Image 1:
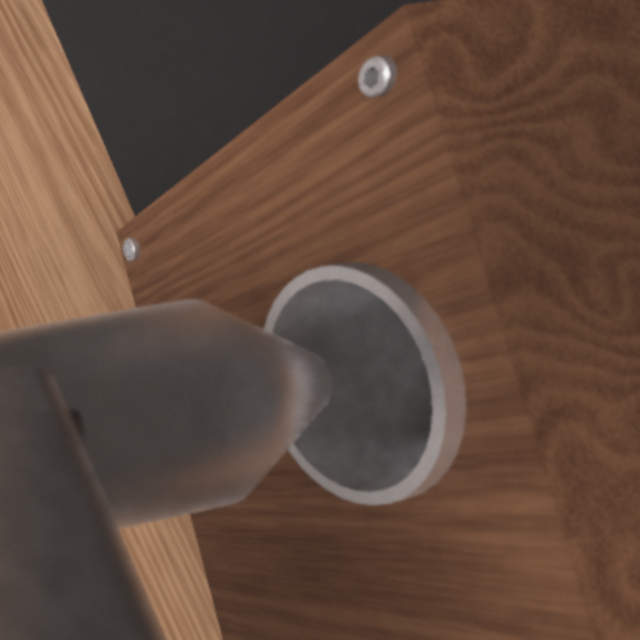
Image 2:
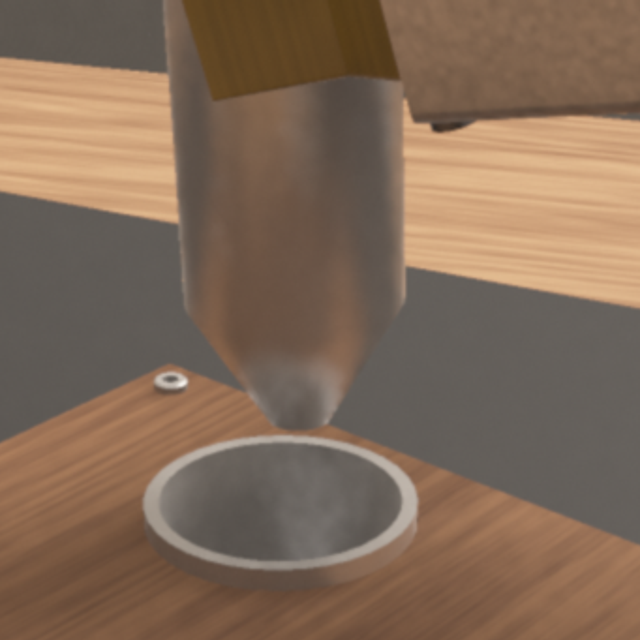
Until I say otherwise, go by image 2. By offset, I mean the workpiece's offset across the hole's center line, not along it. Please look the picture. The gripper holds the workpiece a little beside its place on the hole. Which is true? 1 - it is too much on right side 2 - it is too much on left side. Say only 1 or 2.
1

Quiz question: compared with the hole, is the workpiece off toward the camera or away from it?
Away from it

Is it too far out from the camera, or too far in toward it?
Too far out from the camera, 5.3 mm.

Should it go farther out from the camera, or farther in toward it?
Farther in toward the camera, 5.3 mm.

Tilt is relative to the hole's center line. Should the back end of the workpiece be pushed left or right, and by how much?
Right, 2°
